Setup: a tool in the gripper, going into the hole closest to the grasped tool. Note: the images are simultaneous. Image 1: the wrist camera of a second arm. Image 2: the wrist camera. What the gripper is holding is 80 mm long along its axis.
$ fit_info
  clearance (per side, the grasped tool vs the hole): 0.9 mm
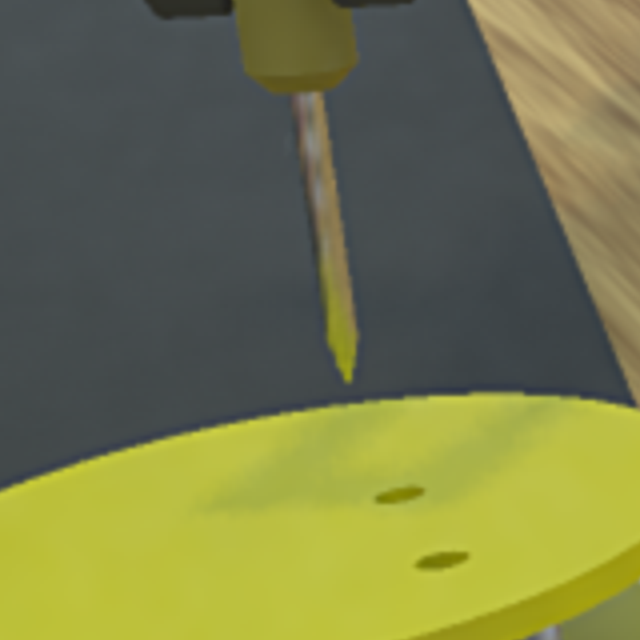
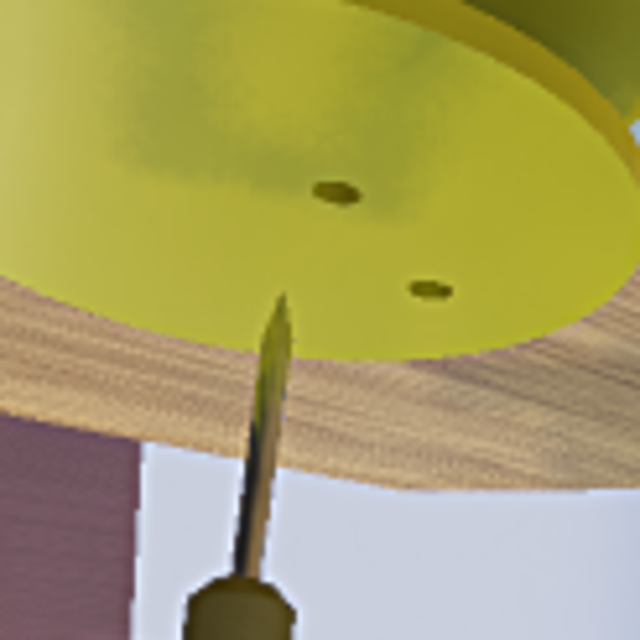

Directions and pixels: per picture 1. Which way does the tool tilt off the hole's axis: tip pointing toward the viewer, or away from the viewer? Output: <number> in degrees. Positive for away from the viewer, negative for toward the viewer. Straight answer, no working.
0

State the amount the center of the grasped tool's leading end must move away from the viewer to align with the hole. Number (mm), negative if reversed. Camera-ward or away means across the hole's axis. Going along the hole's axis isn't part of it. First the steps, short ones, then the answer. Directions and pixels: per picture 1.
Picture 1: tip at (348, 382), hole at (399, 495)
Picture 2: tip at (283, 294), hole at (336, 193)
Let g be the gap along the axis, d the offset away from picture 1's camera, and s the offset to the right in picture 1
s ≈ -2.6 mm
In picture 1 it looks 11.2 mm out along the axis: 0.96 g + 0.29 d = 11.2
In picture 2 it looks 9.6 mm out along the axis: 0.9 g - 0.4 d - 0.19 s = 9.6
Solving: g = 11.0 mm, d = 2.1 mm
Answer: -2.1

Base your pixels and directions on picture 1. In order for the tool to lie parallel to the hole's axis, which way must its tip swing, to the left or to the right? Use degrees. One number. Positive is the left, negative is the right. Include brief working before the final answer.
Tip at (348, 382)
30 mm back along its center line: (300, 61)
If it were straight, that would be at (286, 63)
The difference has a component of 14.8 px to the right
At about 11.65 px/mm, that's 14.8 / 11.65 = 1.3 mm
Its tail end leans asin(1.3 / 30) = 2° that way, so its tip points to the left
Answer: -2
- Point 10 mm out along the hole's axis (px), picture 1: (380, 393)
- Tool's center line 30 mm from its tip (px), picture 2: (241, 611)
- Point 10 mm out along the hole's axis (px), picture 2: (319, 293)
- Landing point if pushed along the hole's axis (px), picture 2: (302, 183)
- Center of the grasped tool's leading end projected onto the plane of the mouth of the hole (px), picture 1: (370, 494)

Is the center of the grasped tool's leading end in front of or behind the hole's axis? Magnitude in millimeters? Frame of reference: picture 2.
In front, 0.8 mm

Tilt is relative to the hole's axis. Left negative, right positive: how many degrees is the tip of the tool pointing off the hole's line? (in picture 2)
-2°

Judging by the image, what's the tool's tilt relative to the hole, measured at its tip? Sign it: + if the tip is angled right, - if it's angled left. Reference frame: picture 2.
-2°
